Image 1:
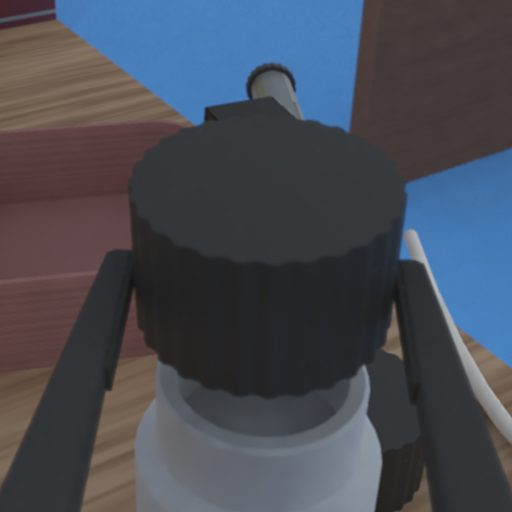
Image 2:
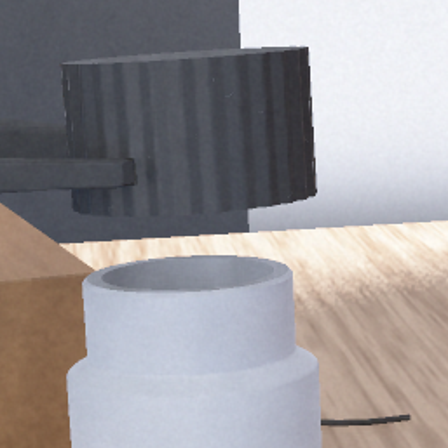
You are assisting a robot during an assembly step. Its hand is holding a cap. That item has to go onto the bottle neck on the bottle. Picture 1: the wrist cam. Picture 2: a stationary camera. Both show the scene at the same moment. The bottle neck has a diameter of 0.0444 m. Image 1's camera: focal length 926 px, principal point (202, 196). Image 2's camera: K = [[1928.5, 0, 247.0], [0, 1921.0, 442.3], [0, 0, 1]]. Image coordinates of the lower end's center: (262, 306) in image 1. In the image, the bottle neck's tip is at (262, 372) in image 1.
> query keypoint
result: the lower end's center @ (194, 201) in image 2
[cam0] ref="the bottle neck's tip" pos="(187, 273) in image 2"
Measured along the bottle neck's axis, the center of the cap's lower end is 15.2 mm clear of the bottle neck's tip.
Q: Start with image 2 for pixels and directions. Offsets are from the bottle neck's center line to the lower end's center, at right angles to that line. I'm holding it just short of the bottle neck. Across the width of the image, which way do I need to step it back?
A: To the left.
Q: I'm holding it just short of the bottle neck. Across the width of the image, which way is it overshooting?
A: To the right.
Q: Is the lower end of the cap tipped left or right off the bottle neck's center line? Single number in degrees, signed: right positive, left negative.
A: 1
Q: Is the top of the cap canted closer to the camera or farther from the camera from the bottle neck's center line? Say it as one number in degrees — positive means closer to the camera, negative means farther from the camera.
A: -2
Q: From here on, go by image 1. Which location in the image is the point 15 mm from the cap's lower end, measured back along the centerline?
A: (264, 246)
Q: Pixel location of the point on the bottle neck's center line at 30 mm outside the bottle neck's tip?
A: (270, 252)
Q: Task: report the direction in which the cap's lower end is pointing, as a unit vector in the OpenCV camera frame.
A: [0.01, 0.84, 0.55]
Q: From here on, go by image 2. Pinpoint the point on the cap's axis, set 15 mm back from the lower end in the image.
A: (189, 128)
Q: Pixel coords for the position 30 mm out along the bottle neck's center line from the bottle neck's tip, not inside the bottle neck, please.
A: (179, 130)
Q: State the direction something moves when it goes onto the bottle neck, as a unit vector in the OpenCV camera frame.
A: [0.05, 0.96, 0.27]
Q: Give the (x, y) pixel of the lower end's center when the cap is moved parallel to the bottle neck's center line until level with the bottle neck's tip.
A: (198, 272)
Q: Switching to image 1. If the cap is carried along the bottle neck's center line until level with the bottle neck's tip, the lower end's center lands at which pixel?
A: (258, 364)
